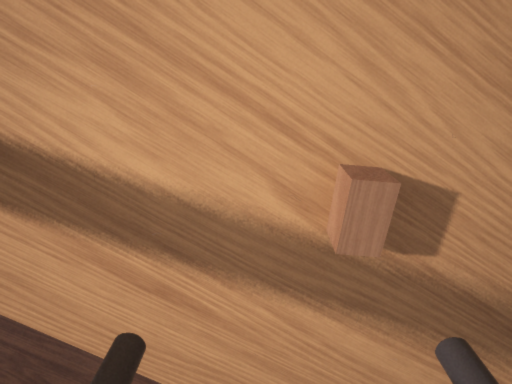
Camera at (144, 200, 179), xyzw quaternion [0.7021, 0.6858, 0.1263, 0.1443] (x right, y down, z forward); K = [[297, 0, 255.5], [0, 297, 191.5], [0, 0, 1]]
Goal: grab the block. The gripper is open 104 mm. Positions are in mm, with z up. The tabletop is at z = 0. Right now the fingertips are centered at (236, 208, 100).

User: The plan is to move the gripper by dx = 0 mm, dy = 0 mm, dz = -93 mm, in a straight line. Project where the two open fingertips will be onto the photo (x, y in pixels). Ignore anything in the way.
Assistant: (197, 223) and (357, 224)

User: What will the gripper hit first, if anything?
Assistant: The block
